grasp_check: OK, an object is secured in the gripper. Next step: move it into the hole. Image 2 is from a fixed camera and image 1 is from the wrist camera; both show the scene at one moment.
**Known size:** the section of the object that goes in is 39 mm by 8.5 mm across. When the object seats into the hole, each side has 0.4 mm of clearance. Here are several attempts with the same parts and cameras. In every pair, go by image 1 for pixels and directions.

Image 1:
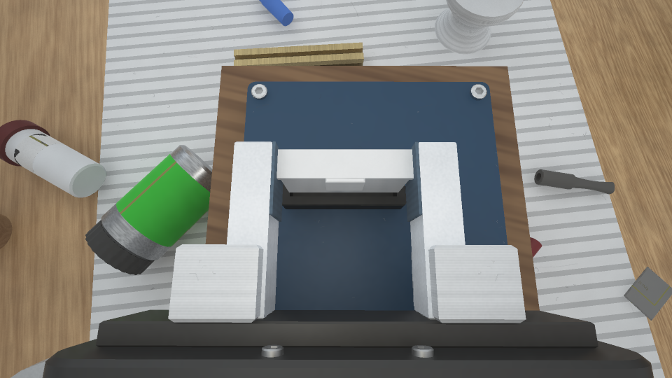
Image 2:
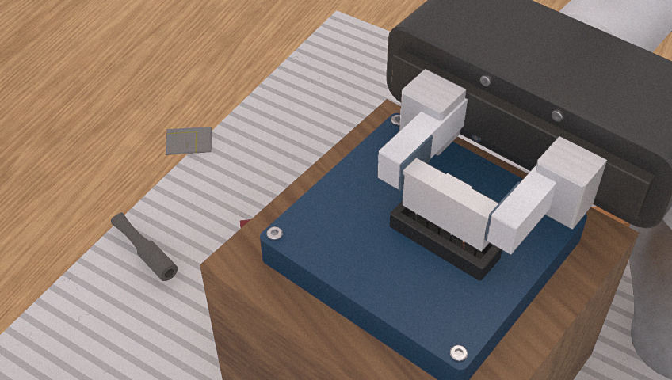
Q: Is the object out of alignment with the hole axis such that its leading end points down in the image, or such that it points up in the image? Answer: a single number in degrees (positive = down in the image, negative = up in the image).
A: 0
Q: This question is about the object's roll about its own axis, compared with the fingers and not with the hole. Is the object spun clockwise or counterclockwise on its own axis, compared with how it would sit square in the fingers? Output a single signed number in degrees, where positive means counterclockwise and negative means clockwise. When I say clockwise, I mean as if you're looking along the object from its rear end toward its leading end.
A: 0
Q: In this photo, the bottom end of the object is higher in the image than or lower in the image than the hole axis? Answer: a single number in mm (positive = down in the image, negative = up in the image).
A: 0
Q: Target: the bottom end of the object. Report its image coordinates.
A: (343, 181)
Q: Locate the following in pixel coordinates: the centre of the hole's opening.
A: (343, 184)
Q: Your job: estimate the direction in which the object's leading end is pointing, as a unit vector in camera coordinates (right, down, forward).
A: [0.00, 0.23, 0.97]

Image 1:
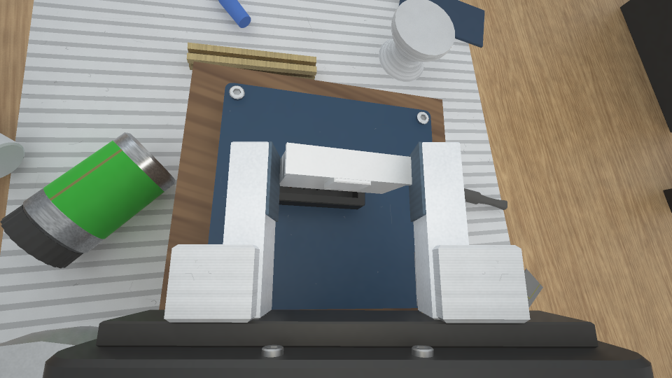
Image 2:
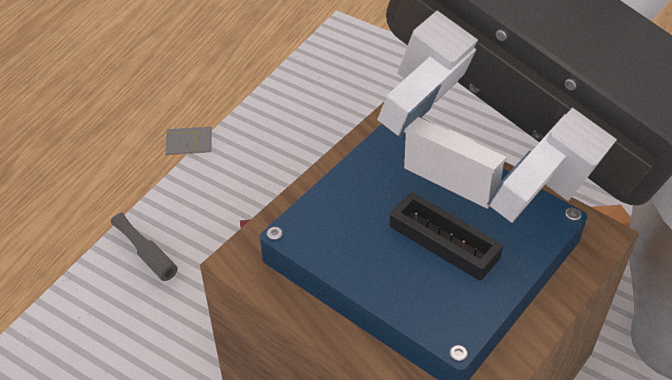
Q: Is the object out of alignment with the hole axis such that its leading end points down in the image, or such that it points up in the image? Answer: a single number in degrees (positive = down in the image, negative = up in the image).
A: -4
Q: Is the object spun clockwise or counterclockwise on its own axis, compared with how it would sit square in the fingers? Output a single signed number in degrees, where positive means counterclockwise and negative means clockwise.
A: -1
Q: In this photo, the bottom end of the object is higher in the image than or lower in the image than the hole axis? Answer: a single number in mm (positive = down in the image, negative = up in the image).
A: 4
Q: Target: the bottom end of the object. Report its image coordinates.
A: (332, 178)
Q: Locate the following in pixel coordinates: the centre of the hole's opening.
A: (313, 184)
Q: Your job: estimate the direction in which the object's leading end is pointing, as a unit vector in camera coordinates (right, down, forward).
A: [-0.31, 0.17, 0.94]

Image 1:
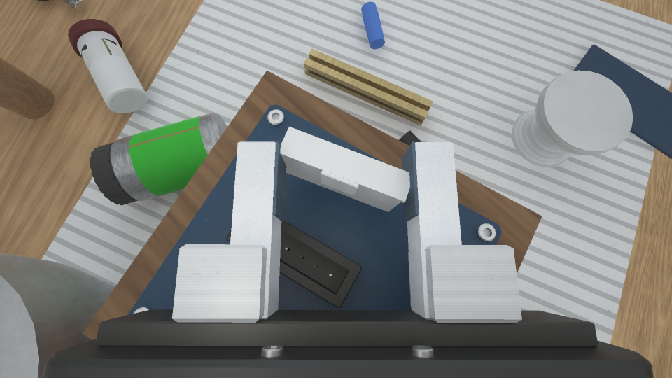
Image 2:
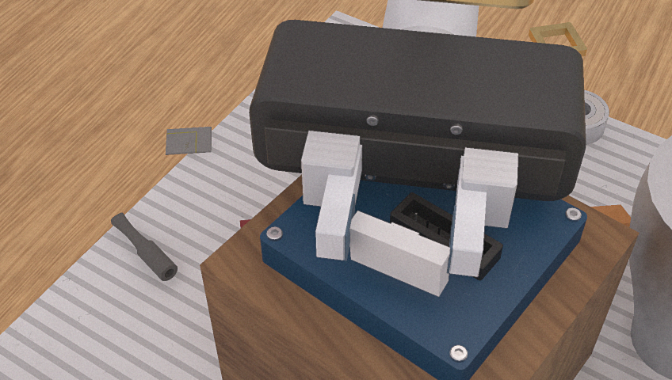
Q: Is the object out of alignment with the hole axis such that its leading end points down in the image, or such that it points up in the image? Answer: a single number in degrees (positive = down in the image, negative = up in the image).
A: 1
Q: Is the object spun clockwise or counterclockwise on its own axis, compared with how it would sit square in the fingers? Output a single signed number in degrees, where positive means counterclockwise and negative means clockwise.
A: -21
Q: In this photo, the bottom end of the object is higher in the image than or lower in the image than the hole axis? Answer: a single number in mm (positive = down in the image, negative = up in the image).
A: -25
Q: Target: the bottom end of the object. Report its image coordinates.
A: (341, 181)
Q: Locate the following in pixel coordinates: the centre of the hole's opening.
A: (293, 252)
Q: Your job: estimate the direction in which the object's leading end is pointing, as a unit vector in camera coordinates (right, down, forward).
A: [-0.05, 0.24, 0.97]
